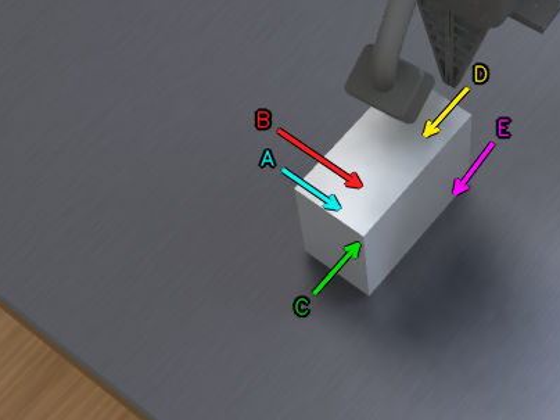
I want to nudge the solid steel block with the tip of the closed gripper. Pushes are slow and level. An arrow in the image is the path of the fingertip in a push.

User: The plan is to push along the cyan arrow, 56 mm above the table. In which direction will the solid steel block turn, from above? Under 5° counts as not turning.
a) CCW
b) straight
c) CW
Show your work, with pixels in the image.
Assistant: The push goes from (283, 170) to (337, 207).
In the image, it goes mostly right.
The center of mass is at (386, 184). Projected to the push's height, it's at (385, 170).
The push's line passes below the center of mass.
Pushing right, below the center of mass, turns it counterclockwise.
Answer: a
